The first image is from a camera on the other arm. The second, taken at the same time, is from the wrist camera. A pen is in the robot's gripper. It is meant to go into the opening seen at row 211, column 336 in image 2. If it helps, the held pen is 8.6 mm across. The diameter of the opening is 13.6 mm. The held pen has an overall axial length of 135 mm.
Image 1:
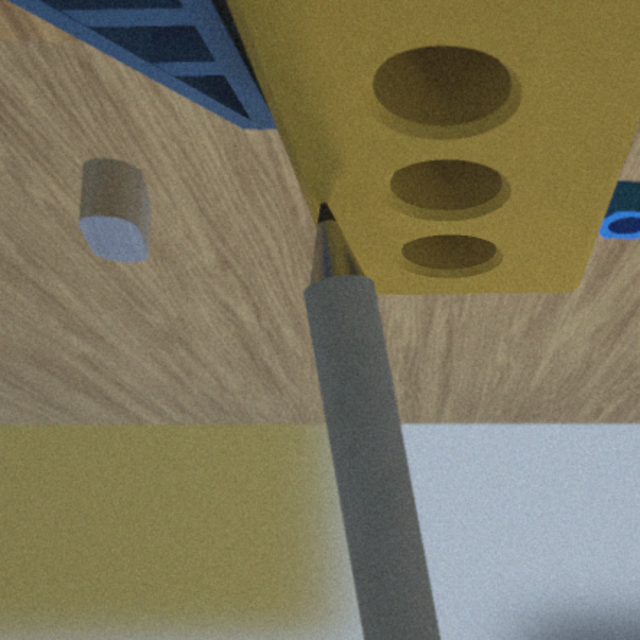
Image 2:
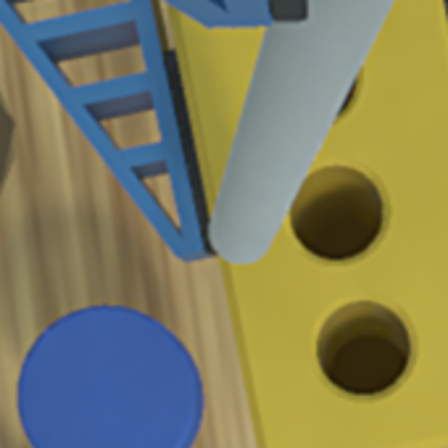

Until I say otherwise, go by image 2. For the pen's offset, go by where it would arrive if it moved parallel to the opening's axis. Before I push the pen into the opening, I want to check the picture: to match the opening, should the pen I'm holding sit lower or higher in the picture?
higher

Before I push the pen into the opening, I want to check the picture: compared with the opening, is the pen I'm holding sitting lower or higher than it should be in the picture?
lower

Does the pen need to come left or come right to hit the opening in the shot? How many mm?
Right, 14.4 mm

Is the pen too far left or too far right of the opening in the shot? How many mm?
Left, 14.4 mm

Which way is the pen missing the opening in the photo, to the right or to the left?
It's missing it to the left.

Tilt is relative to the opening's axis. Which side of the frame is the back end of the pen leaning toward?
Right

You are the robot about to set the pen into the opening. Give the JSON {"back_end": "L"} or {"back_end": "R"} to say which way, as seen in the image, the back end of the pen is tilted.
{"back_end": "R"}

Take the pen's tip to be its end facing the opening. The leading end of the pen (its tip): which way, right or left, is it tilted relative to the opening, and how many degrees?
Left, 10.5°
